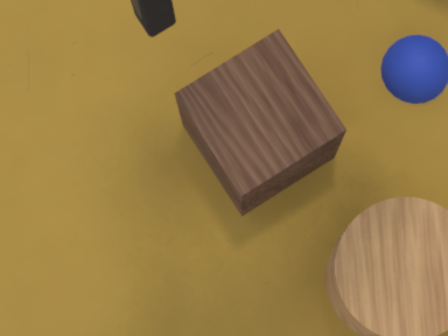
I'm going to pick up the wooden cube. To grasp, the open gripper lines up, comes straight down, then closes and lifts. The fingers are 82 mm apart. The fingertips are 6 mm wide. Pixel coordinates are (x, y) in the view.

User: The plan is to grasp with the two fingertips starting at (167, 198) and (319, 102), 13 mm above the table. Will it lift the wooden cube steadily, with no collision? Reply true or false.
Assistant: true
